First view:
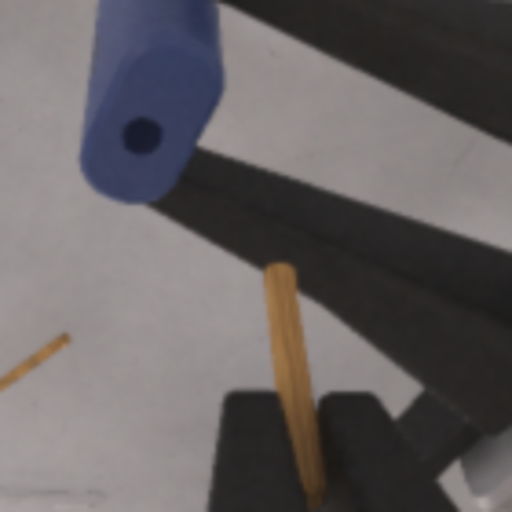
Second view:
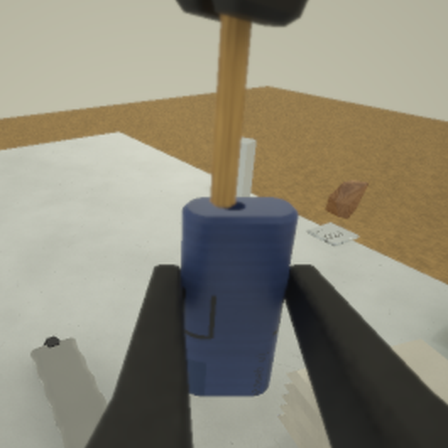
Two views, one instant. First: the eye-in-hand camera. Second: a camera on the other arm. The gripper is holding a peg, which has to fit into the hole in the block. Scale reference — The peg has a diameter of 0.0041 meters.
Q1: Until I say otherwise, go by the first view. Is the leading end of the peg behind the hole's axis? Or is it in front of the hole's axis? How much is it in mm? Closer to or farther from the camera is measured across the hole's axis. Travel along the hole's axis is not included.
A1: 16 mm behind

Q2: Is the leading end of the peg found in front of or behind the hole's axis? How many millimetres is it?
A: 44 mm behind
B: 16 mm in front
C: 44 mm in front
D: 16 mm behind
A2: D

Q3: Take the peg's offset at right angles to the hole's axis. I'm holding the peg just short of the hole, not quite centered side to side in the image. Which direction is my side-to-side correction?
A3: Leftward.
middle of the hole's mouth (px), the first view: (142,137)
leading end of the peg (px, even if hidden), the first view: (278,272)
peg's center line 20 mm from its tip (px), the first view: (292,379)
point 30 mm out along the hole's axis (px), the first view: (137,285)
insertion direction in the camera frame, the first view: [0.01, -0.70, 0.71]
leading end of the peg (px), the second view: (222,204)
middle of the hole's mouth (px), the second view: (233,205)
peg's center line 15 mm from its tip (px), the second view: (229,107)
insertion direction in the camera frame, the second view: [0.00, 0.86, 0.51]
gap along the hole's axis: 9 mm
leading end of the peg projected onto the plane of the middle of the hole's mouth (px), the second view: (218,255)
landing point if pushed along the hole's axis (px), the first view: (272,230)
